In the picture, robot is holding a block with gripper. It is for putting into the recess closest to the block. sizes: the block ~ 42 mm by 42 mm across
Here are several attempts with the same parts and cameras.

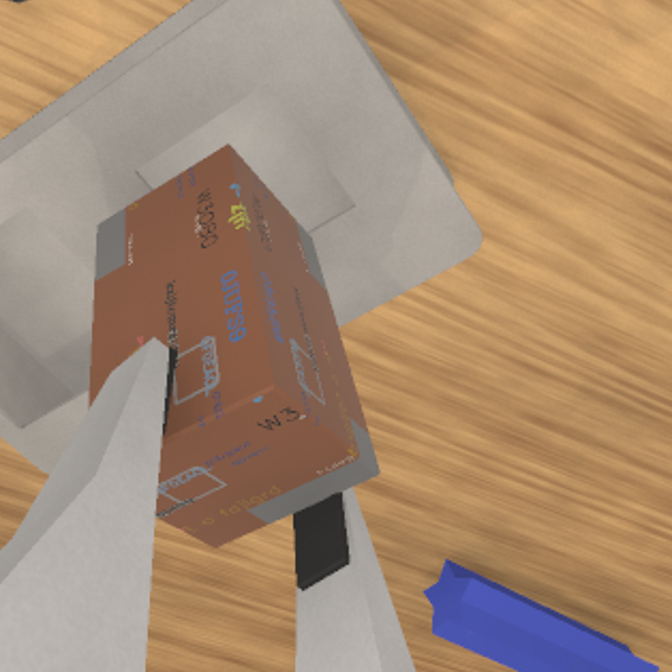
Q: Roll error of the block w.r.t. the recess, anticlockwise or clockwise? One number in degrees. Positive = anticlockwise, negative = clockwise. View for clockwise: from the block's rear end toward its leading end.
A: -1.4
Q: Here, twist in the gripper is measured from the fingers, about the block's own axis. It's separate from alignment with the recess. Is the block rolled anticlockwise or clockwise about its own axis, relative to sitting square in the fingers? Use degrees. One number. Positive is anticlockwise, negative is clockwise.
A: -10.9
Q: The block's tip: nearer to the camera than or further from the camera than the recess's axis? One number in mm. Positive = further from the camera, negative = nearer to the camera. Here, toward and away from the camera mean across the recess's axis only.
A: 7
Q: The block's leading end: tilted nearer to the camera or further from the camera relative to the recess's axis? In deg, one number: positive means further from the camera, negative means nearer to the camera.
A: -10.9
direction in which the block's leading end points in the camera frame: [-0.14, -0.63, 0.77]

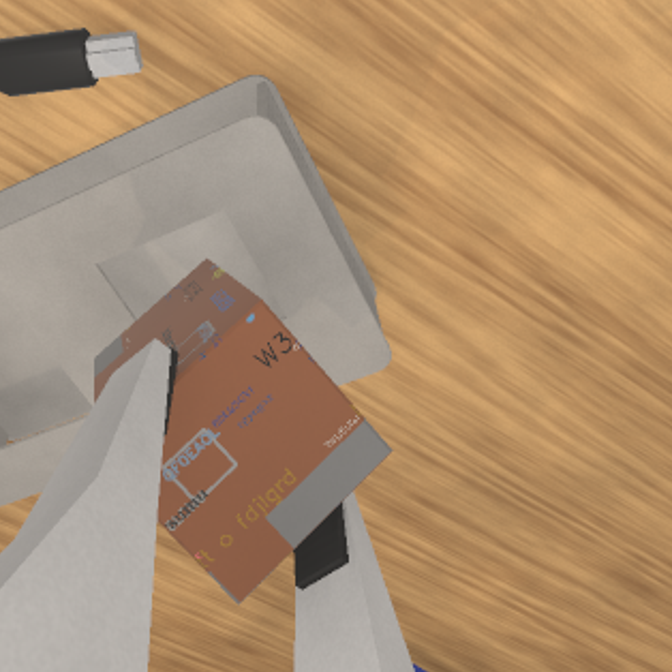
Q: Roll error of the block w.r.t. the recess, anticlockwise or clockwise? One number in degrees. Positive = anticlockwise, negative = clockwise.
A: 11.7
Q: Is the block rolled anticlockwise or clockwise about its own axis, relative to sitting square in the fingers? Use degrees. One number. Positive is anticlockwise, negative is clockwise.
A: -9.0
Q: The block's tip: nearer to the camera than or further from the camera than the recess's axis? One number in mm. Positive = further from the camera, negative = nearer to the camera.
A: 5
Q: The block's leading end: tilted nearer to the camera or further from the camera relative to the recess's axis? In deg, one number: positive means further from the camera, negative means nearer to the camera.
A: 28.1
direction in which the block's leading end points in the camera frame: [-0.22, -0.02, 0.98]

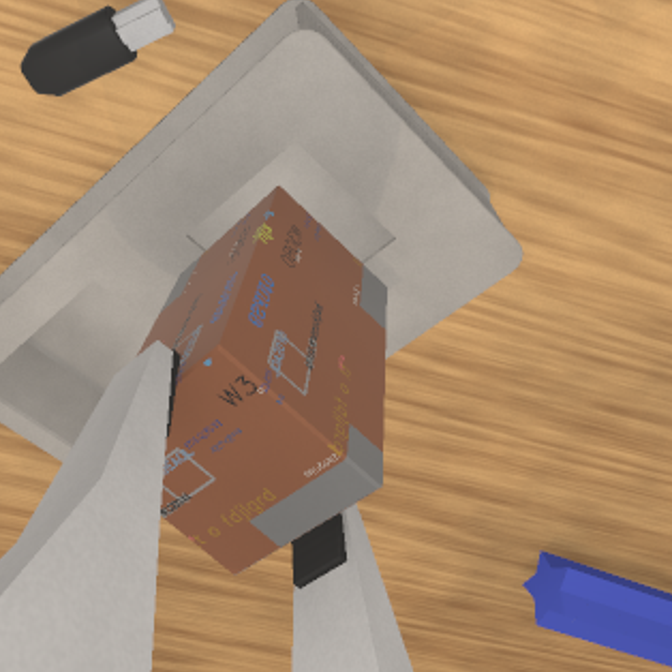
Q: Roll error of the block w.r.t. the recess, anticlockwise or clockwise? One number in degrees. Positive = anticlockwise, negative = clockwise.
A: 3.1
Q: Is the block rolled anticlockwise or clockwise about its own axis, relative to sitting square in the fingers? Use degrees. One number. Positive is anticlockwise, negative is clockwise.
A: 3.5
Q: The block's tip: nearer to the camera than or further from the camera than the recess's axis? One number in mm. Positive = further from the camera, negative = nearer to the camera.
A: 4
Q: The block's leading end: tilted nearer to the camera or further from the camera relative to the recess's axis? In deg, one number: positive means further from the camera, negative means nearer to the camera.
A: 4.3
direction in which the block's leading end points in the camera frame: [0.17, -0.40, 0.90]

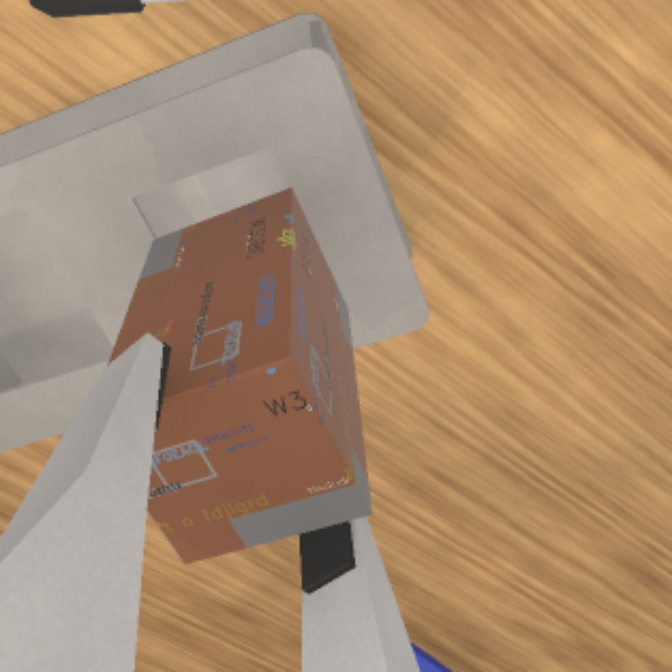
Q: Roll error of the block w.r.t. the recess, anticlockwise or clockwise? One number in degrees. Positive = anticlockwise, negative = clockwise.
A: 1.4
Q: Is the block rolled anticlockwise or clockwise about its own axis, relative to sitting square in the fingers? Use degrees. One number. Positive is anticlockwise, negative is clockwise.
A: -20.2
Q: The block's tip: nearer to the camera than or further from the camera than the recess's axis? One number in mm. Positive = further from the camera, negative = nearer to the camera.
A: 1
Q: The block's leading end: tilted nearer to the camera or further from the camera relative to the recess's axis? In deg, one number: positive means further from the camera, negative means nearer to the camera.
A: 3.2
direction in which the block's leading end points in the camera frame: [0.05, -0.43, 0.90]

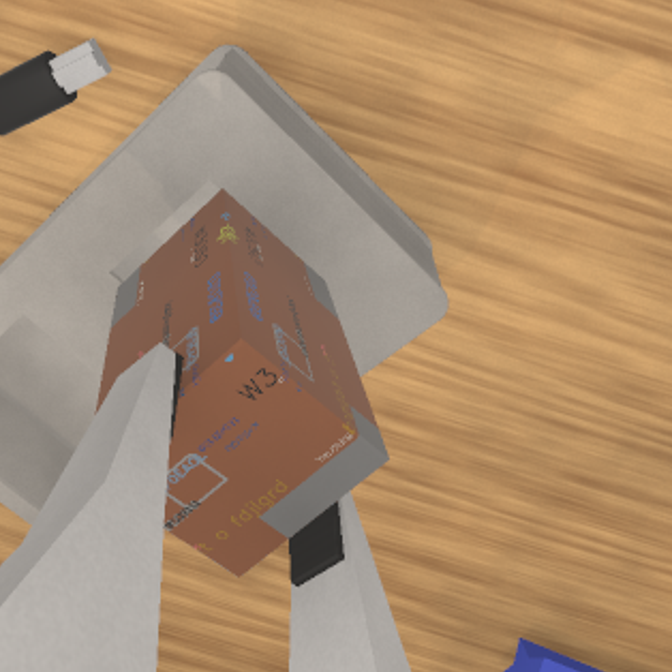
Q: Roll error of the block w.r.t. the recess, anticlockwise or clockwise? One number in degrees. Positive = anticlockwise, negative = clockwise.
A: -0.9
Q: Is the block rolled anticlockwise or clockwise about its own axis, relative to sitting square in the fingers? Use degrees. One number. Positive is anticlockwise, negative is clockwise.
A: -0.5
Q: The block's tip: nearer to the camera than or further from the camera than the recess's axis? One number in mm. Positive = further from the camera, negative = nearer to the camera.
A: -6
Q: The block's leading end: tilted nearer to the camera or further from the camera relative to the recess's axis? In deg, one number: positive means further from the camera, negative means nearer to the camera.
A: 2.9
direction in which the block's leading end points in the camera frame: [-0.09, -0.38, 0.92]

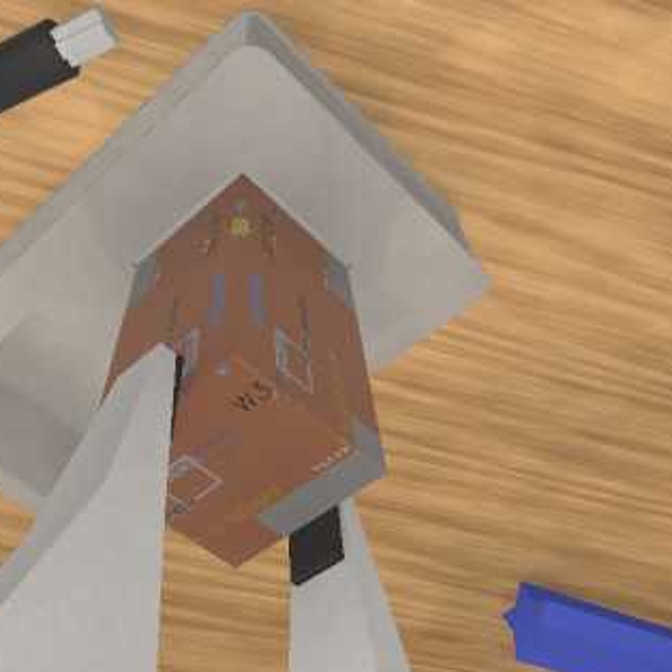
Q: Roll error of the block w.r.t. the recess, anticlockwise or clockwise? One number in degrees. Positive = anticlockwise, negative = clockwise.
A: 0.0
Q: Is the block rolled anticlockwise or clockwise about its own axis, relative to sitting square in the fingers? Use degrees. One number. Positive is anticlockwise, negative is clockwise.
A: 0.0
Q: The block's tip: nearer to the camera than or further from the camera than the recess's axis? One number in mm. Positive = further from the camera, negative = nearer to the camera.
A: 0
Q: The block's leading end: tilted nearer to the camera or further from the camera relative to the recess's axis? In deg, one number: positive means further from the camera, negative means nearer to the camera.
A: 0.0
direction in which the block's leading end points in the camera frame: [0.00, -0.47, 0.89]

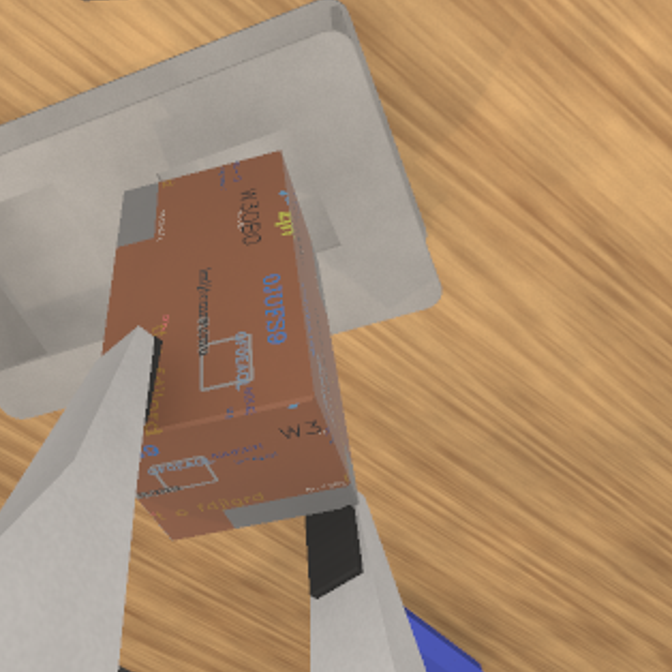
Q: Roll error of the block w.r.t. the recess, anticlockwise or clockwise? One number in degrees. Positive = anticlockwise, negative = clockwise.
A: -6.7
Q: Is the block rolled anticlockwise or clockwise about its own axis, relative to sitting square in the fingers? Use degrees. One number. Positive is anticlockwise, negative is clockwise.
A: -28.5
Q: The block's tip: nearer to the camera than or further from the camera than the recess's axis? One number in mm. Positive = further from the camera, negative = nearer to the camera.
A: -12
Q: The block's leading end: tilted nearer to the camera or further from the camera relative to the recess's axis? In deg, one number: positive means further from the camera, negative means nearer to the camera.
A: -9.6
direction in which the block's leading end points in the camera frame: [-0.06, -0.64, 0.77]

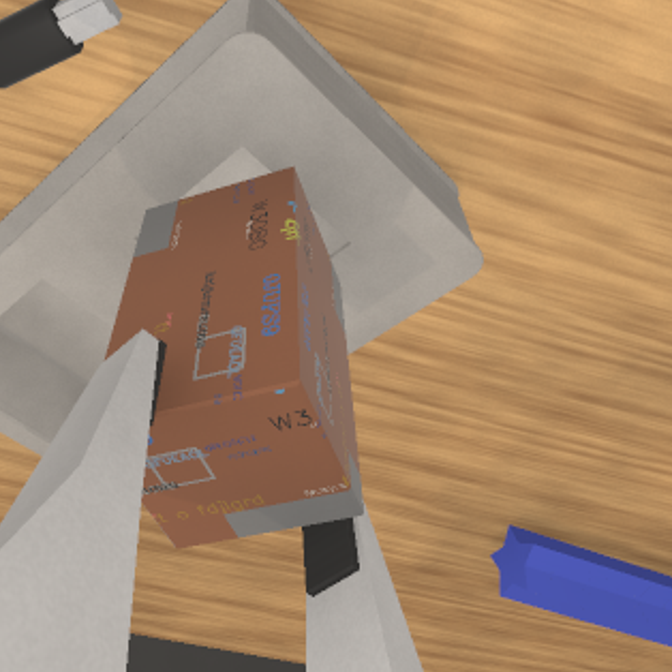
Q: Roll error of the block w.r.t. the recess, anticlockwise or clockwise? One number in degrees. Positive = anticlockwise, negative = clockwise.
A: -24.3
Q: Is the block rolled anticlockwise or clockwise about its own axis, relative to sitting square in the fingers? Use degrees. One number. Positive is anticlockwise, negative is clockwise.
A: -24.4
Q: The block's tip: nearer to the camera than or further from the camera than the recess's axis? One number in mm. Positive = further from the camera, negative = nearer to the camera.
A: -4
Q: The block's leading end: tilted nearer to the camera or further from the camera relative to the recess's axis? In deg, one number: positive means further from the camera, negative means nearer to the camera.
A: -0.1
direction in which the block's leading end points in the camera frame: [0.03, -0.55, 0.84]
